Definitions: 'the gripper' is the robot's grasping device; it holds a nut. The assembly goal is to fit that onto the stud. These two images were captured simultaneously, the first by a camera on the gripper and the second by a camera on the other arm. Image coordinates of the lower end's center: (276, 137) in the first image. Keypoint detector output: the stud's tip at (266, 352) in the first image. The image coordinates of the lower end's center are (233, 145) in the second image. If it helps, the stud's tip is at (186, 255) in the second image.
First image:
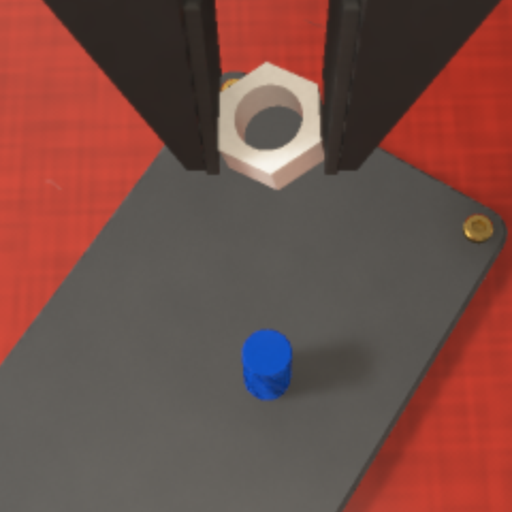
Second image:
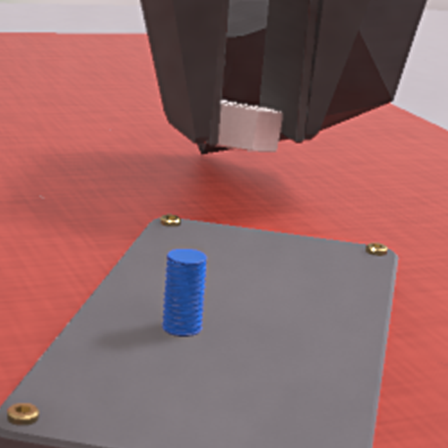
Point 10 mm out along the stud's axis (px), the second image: (190, 206)
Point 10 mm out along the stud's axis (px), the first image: (266, 332)
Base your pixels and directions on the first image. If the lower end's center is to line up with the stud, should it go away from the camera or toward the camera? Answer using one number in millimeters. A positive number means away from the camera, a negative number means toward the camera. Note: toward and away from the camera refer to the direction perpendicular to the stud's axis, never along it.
-21.3
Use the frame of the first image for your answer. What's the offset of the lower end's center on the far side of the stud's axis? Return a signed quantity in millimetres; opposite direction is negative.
21.3
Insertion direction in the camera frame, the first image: [0.00, 0.29, 0.96]
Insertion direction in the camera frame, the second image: [-0.08, 0.93, 0.35]
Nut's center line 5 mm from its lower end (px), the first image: (270, 122)
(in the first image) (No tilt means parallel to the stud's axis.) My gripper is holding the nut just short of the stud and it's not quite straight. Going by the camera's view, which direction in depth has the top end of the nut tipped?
Toward the camera
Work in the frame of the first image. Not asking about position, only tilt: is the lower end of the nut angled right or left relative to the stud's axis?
Right
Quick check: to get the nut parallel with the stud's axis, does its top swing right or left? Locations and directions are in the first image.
Right
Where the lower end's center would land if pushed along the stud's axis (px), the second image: (220, 299)
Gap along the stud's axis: 28.1 mm
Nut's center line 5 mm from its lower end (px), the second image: (237, 116)
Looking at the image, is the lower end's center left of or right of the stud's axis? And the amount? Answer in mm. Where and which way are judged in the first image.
Right, 1.4 mm
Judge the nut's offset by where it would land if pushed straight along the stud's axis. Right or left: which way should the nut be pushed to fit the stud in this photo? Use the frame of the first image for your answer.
It should be pushed to the left.
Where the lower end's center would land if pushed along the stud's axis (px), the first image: (275, 225)
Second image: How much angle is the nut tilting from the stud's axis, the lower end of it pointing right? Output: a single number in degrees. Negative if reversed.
-4.7
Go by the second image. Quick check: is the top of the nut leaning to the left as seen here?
No.
